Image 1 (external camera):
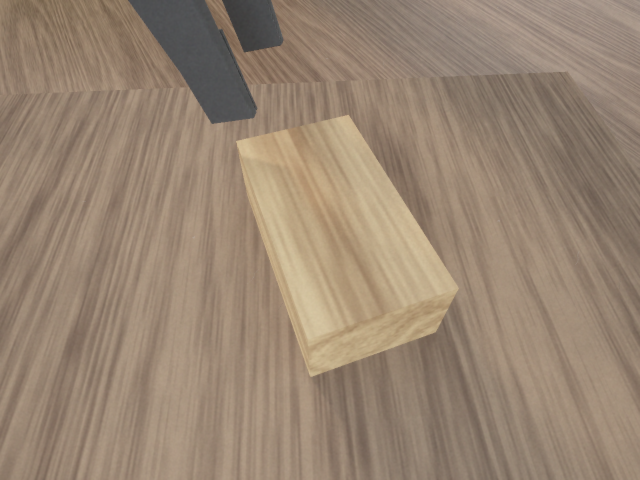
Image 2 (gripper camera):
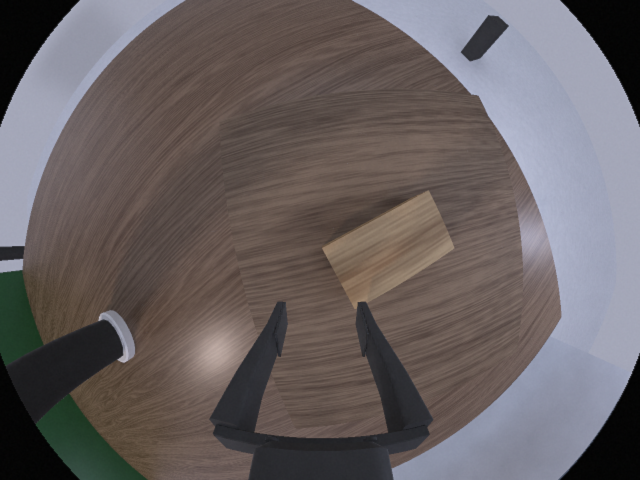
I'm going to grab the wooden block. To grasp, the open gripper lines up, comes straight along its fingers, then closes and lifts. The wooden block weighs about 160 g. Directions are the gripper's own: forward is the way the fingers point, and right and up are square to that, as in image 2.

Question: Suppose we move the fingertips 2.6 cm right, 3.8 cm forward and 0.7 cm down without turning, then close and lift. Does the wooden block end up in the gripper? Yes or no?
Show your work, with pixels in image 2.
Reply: Open fingertips: (321, 295) and (376, 294)
Their height above the table: 1.7 cm
Way in: a finger hits the wooden block at (381, 291).
Answer: No

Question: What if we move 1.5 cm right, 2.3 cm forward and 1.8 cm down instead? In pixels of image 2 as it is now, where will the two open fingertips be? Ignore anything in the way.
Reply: (308, 315) and (367, 314)

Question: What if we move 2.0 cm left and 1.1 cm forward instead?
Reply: (265, 304) and (330, 306)
